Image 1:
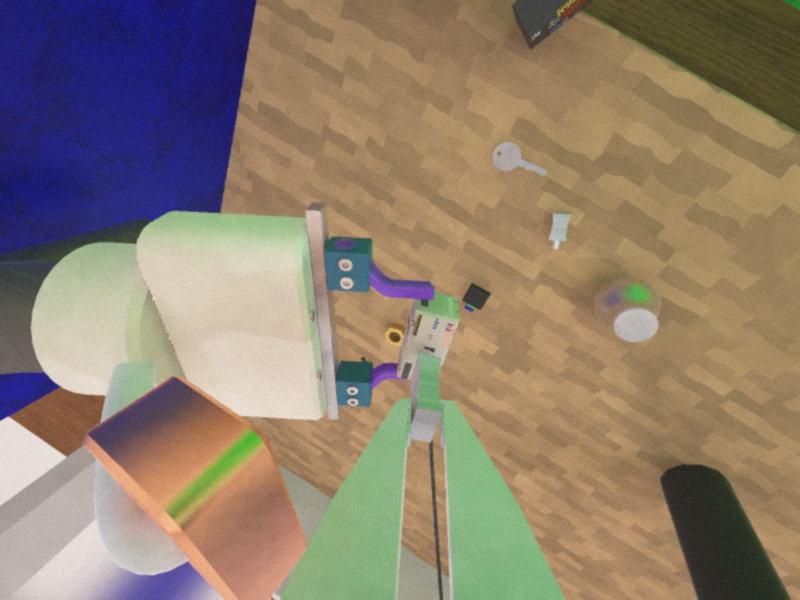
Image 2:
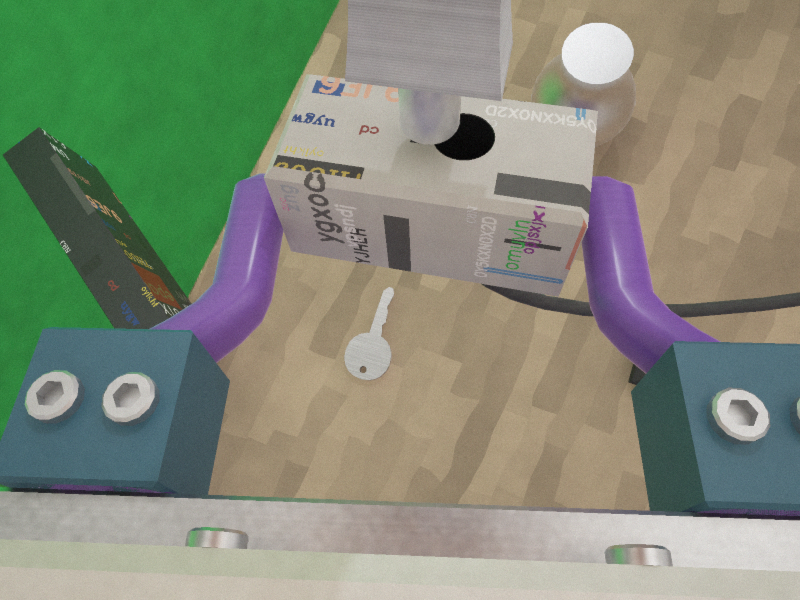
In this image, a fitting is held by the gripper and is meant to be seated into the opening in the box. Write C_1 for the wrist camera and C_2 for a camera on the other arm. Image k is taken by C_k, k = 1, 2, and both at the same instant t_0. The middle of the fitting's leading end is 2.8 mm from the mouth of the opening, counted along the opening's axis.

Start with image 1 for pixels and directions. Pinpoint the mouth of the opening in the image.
(425, 358)

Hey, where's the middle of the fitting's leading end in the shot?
(425, 355)

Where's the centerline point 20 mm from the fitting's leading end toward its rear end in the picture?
(424, 391)

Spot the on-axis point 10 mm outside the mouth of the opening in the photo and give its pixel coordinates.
(425, 374)

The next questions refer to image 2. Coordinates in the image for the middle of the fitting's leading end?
(429, 123)

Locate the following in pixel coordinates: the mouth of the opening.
(463, 136)

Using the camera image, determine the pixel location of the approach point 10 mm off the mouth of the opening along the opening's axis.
(468, 69)

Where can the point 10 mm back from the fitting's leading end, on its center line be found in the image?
(430, 51)

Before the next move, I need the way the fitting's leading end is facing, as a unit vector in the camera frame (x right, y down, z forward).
[0.04, 0.47, 0.88]

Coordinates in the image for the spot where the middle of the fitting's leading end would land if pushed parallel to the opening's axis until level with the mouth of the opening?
(429, 140)

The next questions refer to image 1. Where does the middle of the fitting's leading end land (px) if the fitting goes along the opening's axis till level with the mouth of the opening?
(425, 350)

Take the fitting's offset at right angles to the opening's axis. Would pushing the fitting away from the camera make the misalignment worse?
No

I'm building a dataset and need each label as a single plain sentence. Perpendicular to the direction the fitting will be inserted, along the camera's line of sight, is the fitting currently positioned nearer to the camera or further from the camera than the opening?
It is positioned nearer to the camera.

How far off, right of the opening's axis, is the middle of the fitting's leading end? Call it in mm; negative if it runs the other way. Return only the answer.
-0.4

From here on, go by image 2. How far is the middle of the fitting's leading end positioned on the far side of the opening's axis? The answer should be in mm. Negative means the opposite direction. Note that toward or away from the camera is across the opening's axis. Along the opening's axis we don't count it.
-0.8

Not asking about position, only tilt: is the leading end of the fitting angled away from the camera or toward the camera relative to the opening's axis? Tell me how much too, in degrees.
0.0°
